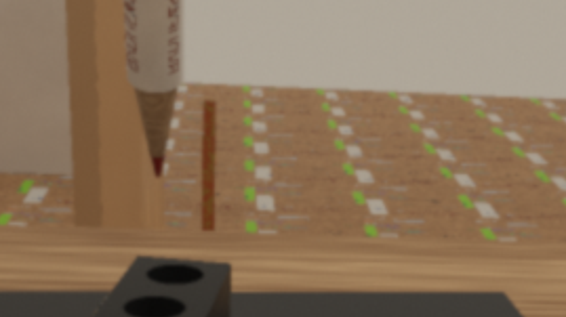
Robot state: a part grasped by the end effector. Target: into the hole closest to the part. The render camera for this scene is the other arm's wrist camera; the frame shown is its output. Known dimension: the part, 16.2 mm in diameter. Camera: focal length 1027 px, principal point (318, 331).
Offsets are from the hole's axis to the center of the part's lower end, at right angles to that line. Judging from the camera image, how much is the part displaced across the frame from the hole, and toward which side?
5.3 mm toward the left
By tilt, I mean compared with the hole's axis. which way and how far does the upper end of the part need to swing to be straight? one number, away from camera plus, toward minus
+24°
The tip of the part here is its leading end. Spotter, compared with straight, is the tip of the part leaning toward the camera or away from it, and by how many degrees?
Away from the camera, 24°
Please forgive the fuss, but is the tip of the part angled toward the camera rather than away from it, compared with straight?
No
